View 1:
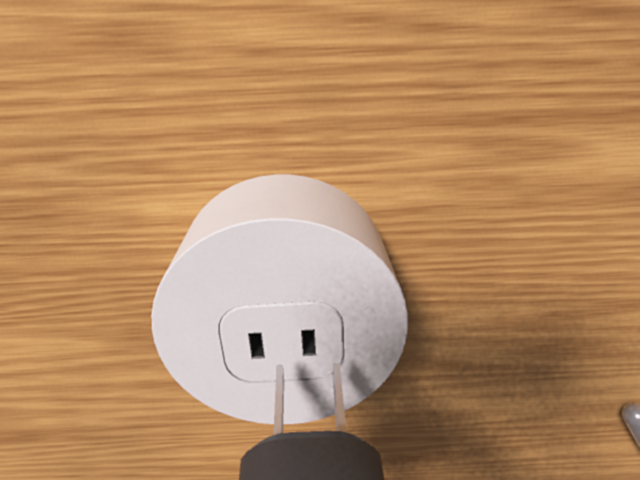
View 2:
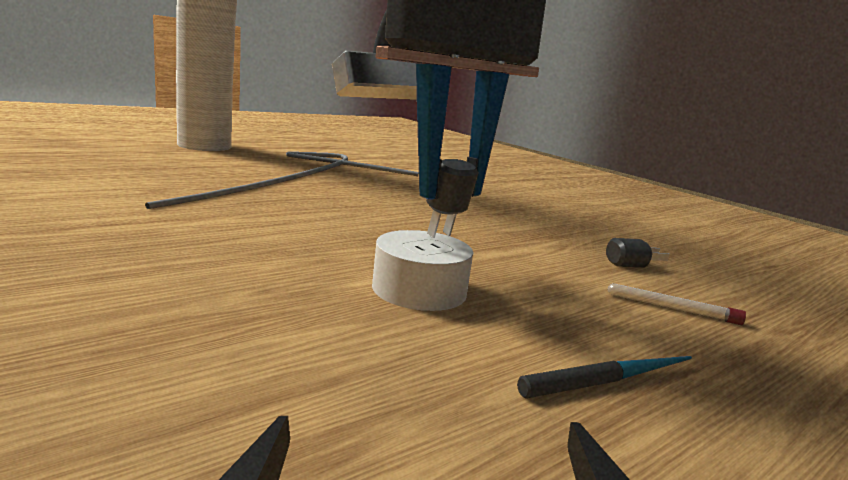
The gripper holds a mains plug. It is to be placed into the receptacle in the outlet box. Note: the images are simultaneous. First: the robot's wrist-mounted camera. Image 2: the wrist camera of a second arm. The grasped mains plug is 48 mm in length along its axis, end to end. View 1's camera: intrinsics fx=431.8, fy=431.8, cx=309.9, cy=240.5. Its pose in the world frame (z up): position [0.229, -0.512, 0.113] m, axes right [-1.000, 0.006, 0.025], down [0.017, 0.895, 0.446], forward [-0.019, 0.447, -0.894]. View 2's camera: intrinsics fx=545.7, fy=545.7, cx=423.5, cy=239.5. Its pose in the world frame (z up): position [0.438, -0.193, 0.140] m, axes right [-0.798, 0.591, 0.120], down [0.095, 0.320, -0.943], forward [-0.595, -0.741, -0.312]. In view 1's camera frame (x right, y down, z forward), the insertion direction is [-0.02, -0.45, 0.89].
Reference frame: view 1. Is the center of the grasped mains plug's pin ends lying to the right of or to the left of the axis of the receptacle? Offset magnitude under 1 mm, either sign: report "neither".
Right

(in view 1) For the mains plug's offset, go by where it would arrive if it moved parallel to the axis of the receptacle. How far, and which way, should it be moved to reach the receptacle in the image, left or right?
6.1 mm left

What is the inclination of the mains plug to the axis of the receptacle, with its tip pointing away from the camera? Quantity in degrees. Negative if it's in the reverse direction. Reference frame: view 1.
-11

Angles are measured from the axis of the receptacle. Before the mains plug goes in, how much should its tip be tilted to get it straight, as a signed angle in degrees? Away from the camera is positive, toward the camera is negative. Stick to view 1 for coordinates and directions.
+11°

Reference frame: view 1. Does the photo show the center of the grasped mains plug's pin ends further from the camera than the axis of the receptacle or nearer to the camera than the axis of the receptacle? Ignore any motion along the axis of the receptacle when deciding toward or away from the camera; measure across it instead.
Further

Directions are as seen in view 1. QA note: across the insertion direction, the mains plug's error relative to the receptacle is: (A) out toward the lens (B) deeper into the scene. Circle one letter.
B
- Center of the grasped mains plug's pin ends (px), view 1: (308, 371)
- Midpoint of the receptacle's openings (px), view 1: (282, 344)
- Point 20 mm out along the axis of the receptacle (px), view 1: (279, 409)
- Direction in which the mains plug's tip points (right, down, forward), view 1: [-0.03, -0.60, 0.80]
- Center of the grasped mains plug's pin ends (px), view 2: (438, 235)
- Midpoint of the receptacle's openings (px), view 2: (428, 246)
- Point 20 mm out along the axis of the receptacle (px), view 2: (432, 216)
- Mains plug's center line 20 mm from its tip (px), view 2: (446, 206)
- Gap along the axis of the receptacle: 7.8 mm
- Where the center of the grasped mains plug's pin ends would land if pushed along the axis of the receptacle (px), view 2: (437, 246)
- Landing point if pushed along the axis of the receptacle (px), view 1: (307, 348)

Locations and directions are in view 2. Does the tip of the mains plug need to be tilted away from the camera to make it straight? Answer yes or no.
no
